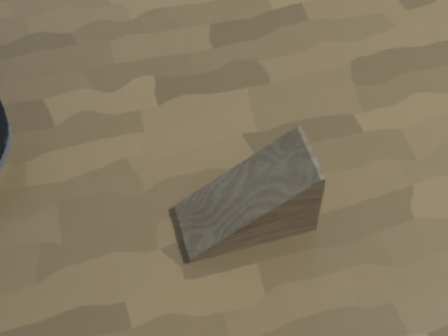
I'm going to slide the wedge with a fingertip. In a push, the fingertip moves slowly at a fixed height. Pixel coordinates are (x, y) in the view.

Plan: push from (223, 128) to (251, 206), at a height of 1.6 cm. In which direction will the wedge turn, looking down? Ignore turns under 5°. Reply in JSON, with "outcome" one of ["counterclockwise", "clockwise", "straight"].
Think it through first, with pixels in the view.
In the view, it goes mostly down.
The center of mass is at (263, 198).
The push's line passes left of the center of mass.
Pushing down, left of the center of mass, turns it counterclockwise.
Answer: {"outcome": "counterclockwise"}
